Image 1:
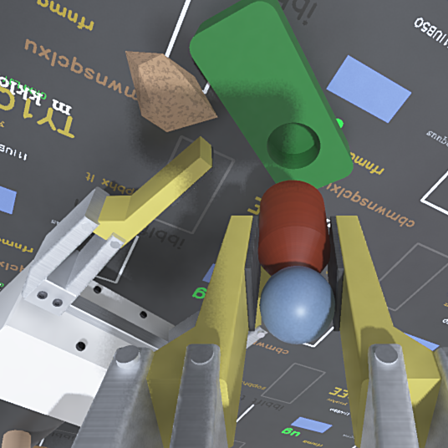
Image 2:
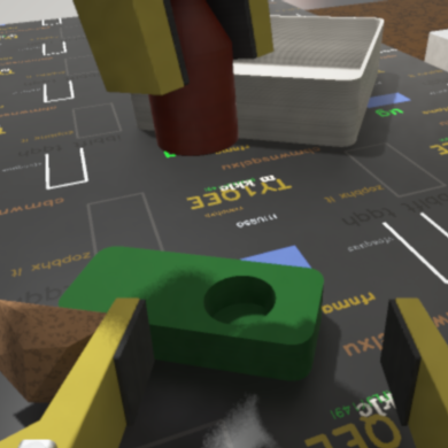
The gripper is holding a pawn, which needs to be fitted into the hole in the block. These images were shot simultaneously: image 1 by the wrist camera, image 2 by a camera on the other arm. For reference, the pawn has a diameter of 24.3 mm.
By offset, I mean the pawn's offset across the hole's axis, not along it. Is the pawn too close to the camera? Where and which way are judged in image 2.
No.
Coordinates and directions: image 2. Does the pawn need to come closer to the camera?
Yes.
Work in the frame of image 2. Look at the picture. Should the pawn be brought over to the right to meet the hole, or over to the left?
right
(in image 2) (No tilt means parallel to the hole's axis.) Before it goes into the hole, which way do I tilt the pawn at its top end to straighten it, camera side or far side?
Camera side
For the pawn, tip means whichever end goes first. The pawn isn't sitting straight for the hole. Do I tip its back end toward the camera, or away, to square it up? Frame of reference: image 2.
Toward
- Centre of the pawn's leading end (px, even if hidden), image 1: (292, 206)
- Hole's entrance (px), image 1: (293, 146)
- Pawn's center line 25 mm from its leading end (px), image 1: (294, 252)
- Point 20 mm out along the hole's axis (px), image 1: (294, 168)
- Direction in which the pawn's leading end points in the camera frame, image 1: [-0.04, -0.59, 0.81]
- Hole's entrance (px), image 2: (239, 298)
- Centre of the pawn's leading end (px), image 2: (198, 140)
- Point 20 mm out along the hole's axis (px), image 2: (235, 256)
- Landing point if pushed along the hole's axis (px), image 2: (218, 289)
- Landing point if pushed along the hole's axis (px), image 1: (291, 129)
